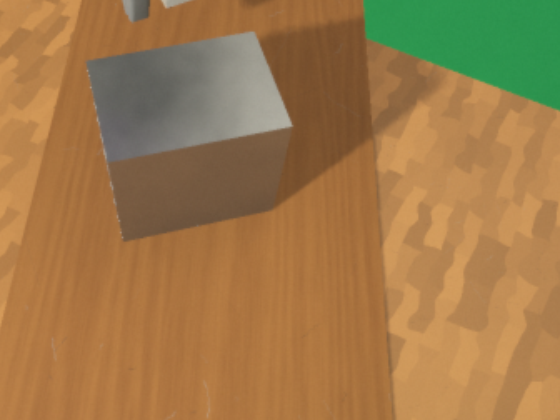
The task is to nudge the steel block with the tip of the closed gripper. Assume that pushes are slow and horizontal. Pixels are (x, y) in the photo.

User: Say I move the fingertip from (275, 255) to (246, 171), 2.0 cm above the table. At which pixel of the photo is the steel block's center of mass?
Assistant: (185, 141)

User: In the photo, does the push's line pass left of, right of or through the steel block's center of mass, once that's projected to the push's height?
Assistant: Right of it

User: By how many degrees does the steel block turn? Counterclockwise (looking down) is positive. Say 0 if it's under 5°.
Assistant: 27
